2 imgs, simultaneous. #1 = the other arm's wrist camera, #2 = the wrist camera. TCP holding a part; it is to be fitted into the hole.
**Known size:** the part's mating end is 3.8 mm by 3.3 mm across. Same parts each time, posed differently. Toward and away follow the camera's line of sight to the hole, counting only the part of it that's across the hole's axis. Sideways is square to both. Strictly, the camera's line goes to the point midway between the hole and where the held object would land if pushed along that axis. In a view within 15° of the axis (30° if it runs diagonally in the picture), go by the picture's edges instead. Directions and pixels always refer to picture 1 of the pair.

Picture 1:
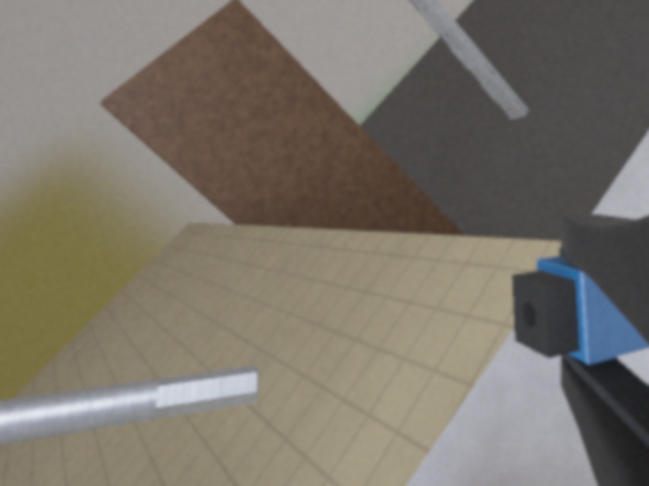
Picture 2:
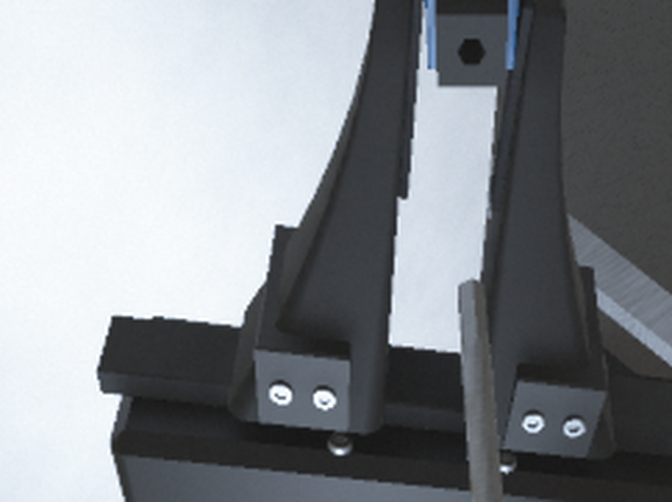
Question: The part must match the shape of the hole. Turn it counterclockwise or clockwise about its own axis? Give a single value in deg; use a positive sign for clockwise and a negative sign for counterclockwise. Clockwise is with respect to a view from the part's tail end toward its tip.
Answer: 24
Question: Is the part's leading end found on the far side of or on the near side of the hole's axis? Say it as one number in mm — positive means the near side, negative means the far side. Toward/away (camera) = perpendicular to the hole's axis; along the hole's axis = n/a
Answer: 4

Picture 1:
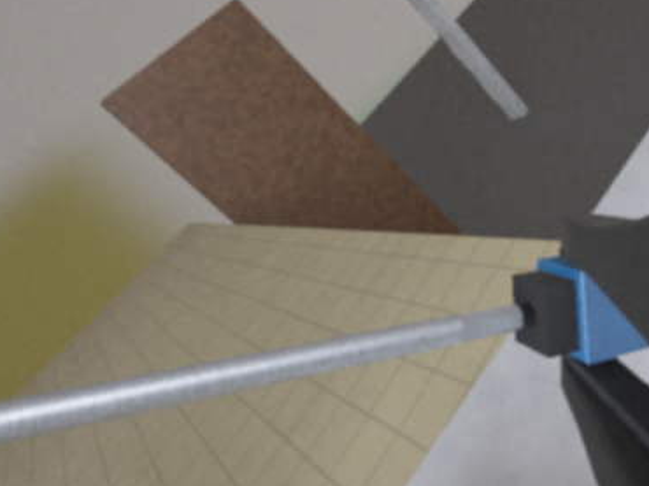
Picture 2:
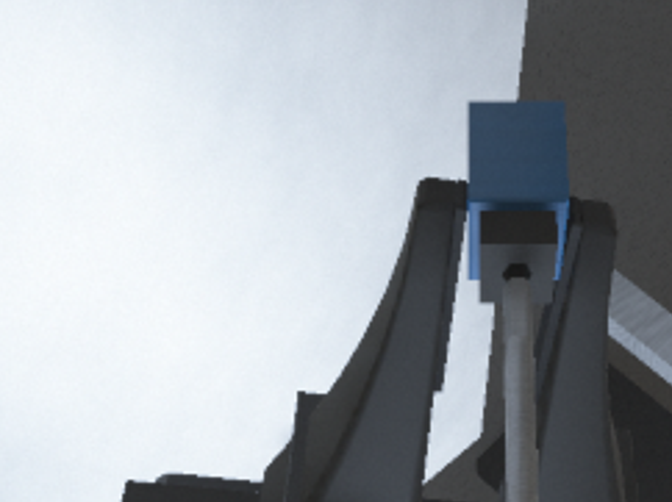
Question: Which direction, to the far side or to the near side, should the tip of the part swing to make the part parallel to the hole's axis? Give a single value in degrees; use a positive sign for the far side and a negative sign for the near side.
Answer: 0
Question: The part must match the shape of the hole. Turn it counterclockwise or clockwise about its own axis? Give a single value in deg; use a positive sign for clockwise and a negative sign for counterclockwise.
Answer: 0
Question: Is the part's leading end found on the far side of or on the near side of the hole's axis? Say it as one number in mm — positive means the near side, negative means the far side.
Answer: 0

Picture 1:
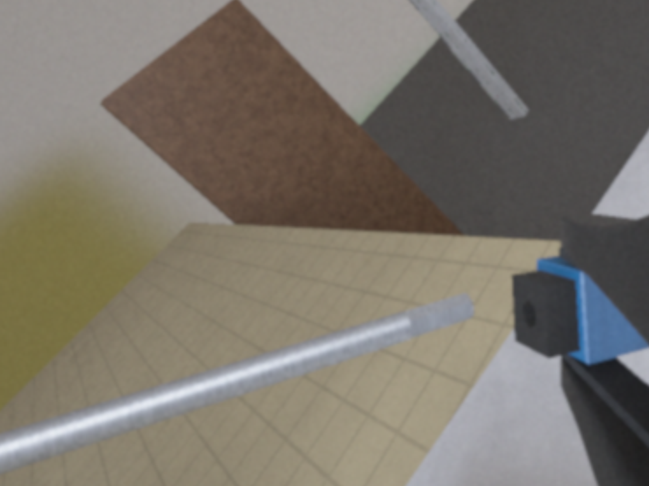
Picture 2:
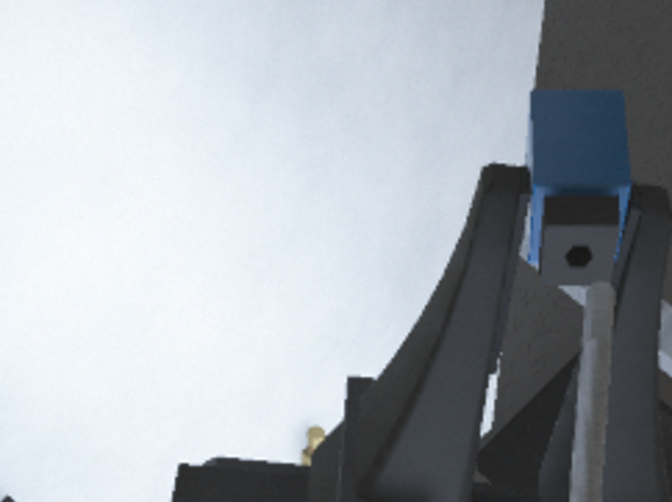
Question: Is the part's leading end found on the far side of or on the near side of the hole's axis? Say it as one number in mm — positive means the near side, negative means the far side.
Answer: -2
